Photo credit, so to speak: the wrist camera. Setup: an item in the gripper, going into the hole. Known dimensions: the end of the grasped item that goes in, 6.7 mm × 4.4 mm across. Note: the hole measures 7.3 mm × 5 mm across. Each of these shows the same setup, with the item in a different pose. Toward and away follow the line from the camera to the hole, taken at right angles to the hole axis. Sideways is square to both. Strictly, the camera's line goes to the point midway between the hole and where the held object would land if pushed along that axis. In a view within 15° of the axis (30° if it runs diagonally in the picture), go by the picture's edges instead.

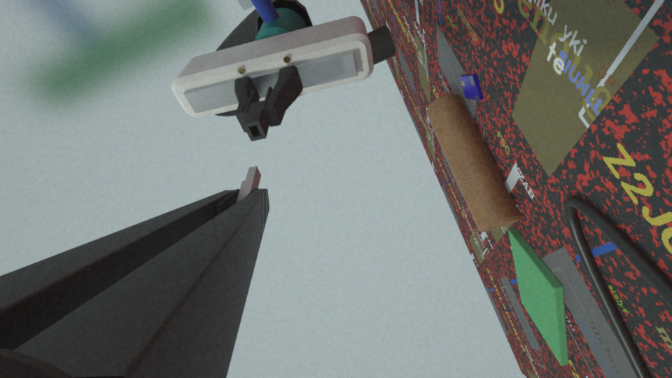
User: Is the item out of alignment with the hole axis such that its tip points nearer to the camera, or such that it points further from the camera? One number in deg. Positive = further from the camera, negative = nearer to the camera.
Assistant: 0.0

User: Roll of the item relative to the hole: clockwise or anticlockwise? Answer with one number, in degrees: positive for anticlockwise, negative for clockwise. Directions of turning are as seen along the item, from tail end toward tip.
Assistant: -2.2

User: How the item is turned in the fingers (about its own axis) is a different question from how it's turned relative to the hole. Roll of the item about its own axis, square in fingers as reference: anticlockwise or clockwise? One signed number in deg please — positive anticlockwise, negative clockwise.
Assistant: 8.5

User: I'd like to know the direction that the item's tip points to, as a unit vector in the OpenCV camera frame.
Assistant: [-0.02, -0.69, 0.73]

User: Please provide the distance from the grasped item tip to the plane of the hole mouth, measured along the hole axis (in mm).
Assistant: 22.6

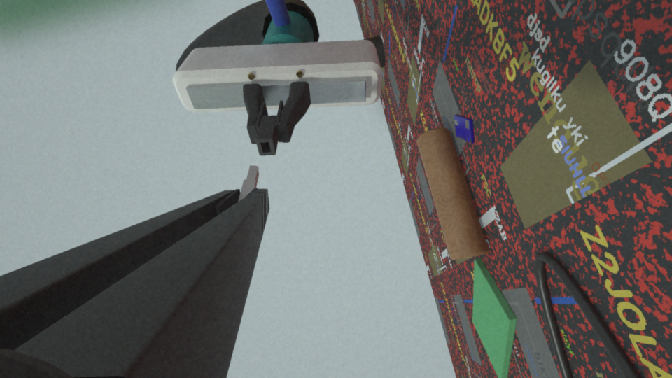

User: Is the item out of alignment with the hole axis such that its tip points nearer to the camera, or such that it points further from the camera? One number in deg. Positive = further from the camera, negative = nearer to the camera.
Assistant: 0.0

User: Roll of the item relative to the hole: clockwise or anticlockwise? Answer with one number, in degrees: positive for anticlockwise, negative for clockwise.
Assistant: -9.3

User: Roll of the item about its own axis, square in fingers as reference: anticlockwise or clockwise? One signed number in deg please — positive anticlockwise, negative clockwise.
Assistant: -9.3

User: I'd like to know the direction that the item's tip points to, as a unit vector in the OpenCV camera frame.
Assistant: [-0.02, -0.71, 0.70]

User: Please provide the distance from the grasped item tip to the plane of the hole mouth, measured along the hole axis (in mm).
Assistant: 17.1

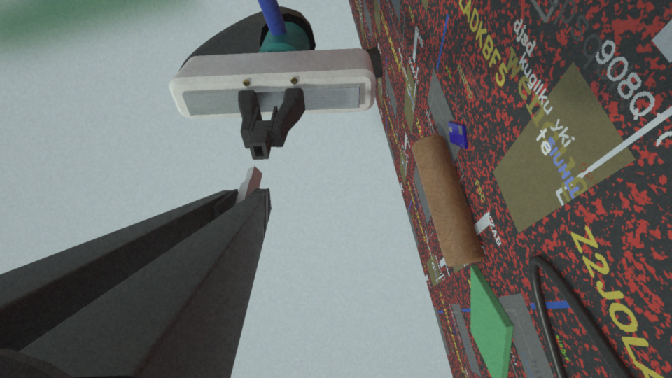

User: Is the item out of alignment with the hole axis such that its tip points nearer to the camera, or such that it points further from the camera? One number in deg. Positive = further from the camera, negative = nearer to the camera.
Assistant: 0.0

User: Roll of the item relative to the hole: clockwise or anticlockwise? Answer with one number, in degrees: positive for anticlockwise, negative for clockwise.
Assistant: 28.5

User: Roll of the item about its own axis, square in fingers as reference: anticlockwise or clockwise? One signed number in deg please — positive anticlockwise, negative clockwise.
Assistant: 28.5

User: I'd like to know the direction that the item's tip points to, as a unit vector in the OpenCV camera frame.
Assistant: [-0.02, -0.69, 0.73]

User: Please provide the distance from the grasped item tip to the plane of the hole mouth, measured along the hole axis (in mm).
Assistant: 16.5

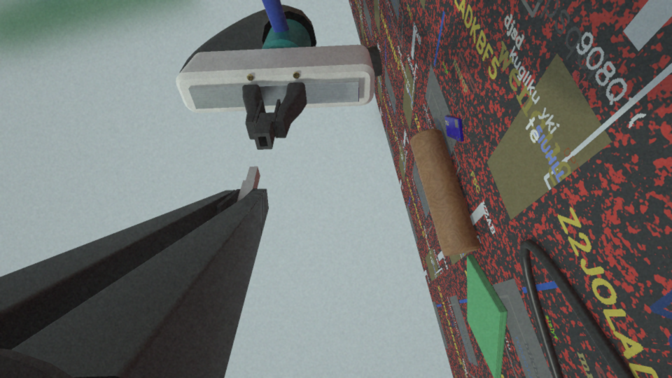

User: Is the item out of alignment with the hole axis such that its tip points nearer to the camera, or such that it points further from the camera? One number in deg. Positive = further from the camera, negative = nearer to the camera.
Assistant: 0.0

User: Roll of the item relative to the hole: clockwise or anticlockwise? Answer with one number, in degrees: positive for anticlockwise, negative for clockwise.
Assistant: 0.0

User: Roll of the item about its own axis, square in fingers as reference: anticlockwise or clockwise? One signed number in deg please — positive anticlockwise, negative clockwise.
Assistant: 0.0

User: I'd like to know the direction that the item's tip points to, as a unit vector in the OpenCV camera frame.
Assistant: [-0.02, -0.69, 0.73]

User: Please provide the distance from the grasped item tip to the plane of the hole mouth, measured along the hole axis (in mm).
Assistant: 27.8

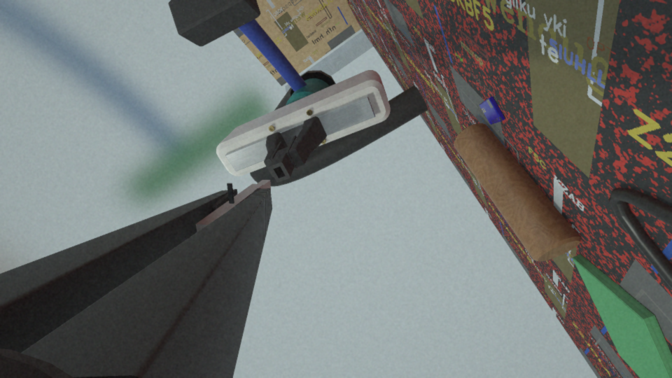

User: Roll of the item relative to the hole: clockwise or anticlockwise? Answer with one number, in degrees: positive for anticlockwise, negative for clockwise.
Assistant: -21.6

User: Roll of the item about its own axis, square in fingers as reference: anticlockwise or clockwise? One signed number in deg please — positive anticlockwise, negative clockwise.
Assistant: -2.1

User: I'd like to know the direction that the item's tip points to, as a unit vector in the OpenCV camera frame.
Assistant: [0.15, -0.29, 0.94]

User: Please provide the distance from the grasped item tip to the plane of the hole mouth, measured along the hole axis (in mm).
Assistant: 21.4

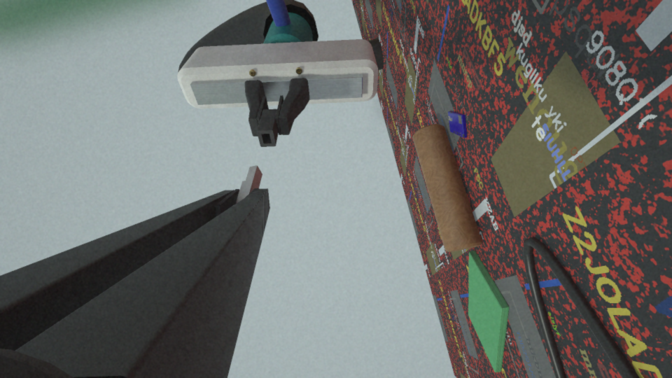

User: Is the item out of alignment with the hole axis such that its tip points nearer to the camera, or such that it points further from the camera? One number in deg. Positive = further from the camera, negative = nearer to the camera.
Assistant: -0.6

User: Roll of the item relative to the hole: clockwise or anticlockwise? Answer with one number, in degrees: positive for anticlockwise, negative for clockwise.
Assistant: 13.1

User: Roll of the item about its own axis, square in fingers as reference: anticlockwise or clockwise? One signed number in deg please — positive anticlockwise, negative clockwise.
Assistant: 13.1

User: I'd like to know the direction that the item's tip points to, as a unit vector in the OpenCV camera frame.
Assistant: [0.00, -0.70, 0.71]

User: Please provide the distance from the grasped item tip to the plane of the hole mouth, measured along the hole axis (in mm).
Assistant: 28.1

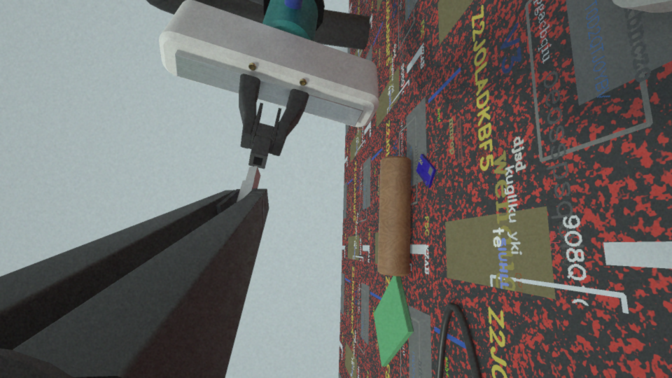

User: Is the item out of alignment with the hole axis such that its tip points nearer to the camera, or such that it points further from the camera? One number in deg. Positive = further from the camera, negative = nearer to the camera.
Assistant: 11.8

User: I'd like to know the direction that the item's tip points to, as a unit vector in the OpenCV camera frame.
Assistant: [-0.02, -0.69, 0.73]

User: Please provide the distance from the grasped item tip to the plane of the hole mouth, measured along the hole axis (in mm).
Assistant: 10.4

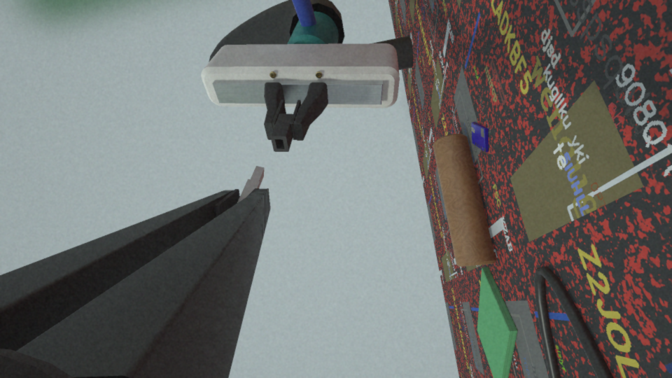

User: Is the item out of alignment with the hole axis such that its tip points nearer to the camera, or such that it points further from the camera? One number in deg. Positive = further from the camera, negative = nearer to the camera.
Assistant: 2.5

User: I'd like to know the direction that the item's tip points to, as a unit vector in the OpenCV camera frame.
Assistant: [0.10, -0.68, 0.72]

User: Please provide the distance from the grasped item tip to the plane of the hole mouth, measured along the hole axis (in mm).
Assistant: 27.6
